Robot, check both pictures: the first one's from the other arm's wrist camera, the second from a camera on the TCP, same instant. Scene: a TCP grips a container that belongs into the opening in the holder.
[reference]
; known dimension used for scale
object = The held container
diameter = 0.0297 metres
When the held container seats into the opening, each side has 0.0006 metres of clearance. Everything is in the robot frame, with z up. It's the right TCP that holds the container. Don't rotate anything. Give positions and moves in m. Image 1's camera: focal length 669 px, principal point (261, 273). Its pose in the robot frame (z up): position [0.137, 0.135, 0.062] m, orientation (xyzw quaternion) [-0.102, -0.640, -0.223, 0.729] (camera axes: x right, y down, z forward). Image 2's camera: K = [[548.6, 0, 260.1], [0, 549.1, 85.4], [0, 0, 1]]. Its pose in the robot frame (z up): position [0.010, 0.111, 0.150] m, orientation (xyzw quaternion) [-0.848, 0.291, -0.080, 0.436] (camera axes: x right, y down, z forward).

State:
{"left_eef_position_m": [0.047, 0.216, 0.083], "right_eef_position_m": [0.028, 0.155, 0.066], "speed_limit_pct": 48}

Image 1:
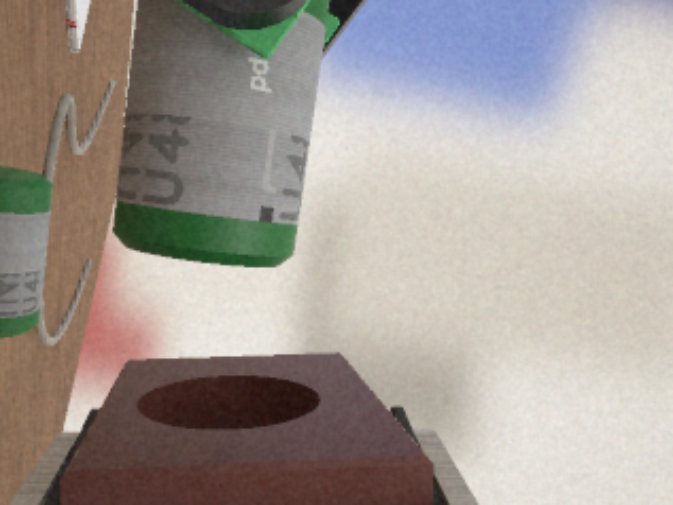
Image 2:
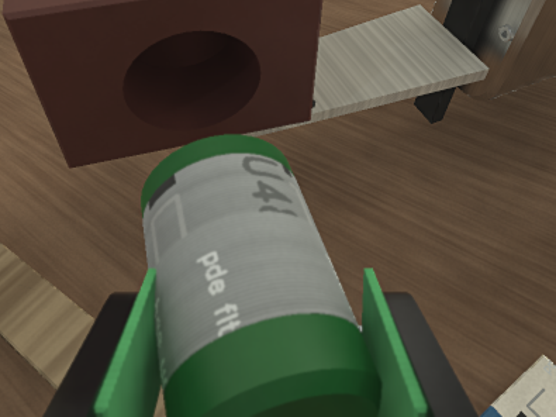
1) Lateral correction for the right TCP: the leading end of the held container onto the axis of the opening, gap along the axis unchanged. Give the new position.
[0.028, 0.154, 0.070]
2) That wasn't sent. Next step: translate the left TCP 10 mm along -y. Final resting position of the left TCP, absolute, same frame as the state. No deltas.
[0.047, 0.206, 0.083]
